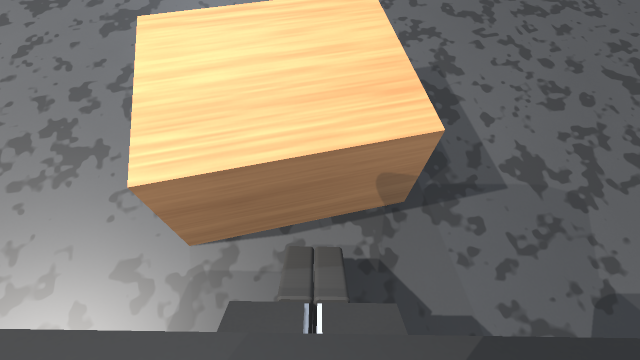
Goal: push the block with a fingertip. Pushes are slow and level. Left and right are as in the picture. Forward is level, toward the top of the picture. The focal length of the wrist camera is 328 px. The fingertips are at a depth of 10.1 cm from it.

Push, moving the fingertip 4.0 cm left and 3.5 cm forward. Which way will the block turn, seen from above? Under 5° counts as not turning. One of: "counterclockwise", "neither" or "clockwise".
clockwise

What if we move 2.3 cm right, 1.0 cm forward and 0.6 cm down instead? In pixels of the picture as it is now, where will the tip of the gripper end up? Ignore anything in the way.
(382, 249)

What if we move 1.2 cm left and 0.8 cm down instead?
(276, 281)

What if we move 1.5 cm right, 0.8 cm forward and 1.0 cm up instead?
(366, 239)
